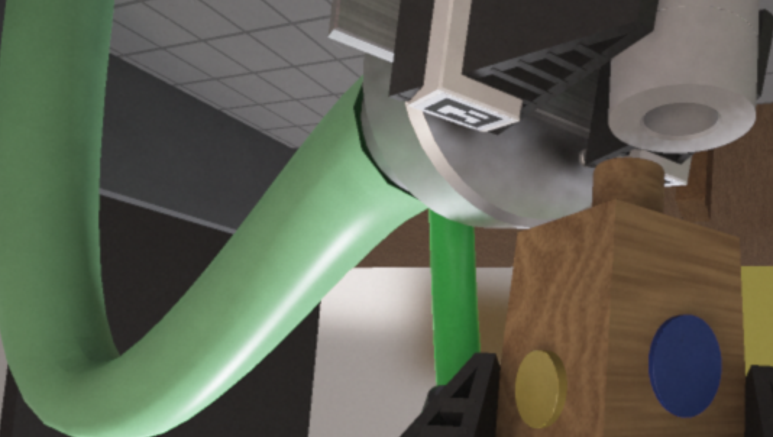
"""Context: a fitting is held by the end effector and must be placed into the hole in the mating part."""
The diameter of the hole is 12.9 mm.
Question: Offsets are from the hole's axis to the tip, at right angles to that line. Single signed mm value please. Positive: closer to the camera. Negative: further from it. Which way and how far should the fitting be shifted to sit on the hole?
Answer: -1
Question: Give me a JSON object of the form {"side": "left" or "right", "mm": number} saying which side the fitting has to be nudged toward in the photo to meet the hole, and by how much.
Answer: {"side": "right", "mm": 9}
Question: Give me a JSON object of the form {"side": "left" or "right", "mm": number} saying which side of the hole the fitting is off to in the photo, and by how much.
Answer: {"side": "left", "mm": 9}
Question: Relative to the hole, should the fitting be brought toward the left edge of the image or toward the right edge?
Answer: It should be brought toward the right edge.
